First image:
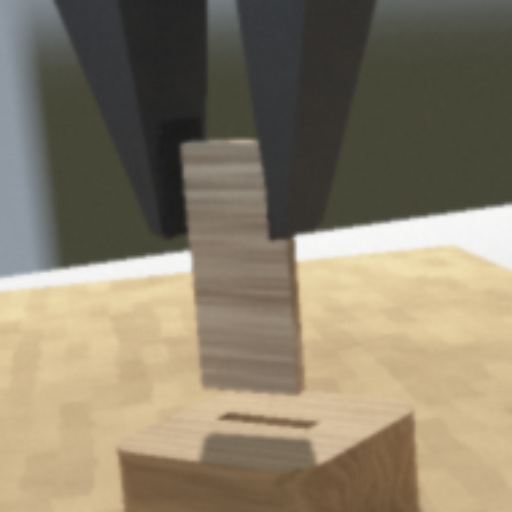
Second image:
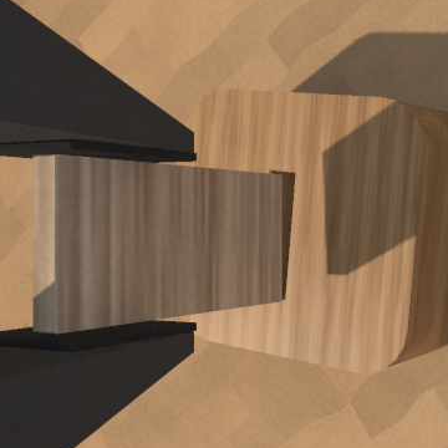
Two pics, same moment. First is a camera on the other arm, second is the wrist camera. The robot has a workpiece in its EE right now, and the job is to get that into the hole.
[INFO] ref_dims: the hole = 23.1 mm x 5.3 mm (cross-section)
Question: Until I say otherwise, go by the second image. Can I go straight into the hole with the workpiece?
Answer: Not yet. Twist the workpiece 6° clockwise, as seen from its back end. Shift the workpiece 0.6 mm toward the top of the picture and 4.2 mm to the far side. Then slide it straight in.
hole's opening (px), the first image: (266, 420)
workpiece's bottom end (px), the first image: (252, 390)
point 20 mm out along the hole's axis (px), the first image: (259, 326)
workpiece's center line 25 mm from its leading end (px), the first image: (243, 269)
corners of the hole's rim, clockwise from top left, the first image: (214, 419), (229, 412), (321, 421), (307, 429)
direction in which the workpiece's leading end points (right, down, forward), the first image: [0.07, 0.97, 0.25]
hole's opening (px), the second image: (277, 234)
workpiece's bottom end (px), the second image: (272, 238)
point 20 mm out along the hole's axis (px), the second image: (207, 238)
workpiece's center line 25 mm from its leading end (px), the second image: (178, 240)
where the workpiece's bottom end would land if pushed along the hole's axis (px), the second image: (297, 236)
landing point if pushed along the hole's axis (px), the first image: (256, 426)
